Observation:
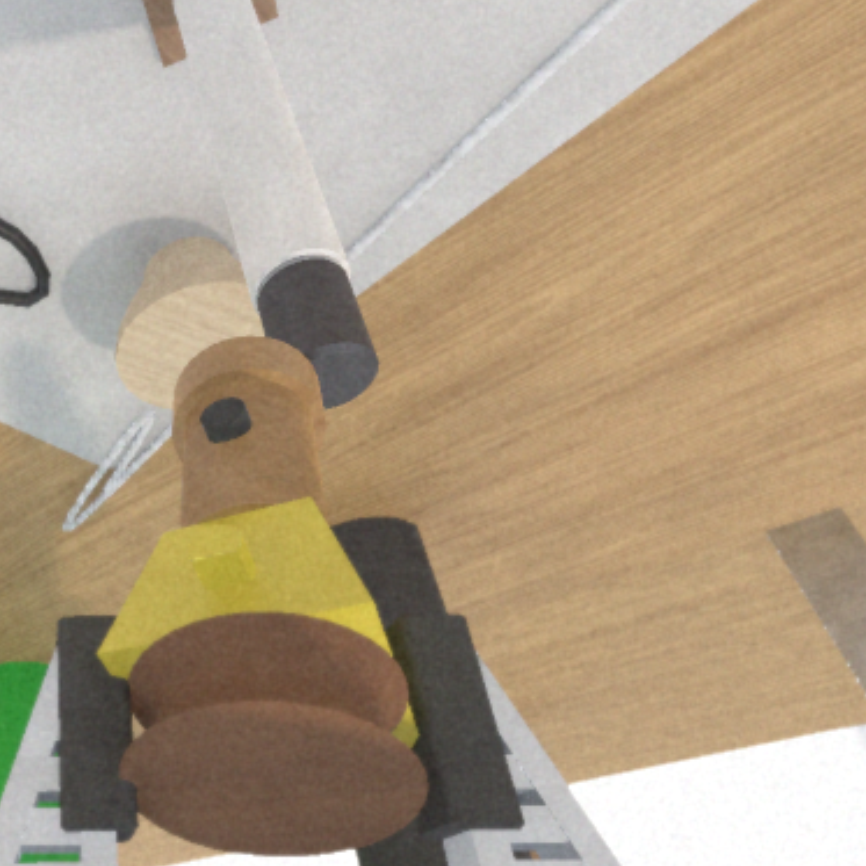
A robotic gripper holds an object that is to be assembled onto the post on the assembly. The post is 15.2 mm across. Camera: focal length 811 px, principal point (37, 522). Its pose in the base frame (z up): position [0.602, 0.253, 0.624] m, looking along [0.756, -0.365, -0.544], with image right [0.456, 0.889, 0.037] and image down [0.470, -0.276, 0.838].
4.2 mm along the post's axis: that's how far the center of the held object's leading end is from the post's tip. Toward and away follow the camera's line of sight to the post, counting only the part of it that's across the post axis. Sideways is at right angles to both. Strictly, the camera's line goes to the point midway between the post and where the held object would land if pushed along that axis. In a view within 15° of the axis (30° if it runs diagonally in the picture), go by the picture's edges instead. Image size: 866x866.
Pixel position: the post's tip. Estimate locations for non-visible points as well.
(330, 382)
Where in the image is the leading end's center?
(245, 397)
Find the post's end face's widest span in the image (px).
89 px
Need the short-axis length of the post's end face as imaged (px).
52 px
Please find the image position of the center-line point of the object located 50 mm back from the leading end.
(259, 660)
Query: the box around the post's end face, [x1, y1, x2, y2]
[287, 353, 373, 409]
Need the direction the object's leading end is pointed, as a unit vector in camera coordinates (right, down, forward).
[0.15, -0.68, 0.72]
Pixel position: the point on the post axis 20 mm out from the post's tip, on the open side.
(362, 486)
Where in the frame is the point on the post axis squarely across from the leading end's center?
(336, 403)
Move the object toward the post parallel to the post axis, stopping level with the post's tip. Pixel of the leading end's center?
(240, 376)
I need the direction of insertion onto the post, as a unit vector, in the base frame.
[0.00, 0.00, -1.00]
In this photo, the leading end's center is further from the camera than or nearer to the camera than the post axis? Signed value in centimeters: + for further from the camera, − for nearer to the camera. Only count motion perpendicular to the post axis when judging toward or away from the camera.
-0.8
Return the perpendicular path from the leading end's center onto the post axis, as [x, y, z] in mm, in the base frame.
[8.3, 12.1, 0.0]
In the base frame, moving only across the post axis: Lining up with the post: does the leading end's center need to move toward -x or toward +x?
+x
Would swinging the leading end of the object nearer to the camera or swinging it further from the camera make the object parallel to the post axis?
Nearer
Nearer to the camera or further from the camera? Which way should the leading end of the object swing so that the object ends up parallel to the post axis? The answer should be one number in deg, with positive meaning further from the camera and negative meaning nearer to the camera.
-17
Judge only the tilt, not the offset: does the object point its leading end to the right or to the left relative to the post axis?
Right
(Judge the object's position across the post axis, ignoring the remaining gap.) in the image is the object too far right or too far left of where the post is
too far left
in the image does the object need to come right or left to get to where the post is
right
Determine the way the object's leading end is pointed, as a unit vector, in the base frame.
[0.30, 0.06, -0.95]
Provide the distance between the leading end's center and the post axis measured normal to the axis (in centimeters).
1.5 cm
